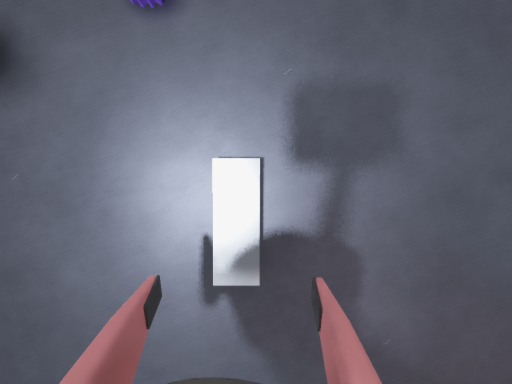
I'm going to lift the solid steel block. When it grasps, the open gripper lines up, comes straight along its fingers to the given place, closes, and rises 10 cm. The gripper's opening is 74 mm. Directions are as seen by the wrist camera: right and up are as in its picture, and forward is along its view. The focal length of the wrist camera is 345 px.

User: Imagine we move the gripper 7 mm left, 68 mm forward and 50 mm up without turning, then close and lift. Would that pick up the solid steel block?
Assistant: Yes.

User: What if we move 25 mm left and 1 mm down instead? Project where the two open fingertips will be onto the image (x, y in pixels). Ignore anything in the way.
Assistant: [109, 287] and [260, 289]

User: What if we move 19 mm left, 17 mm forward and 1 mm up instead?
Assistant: [135, 276] and [271, 277]

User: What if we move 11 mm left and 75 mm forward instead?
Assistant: [174, 256] and [278, 258]
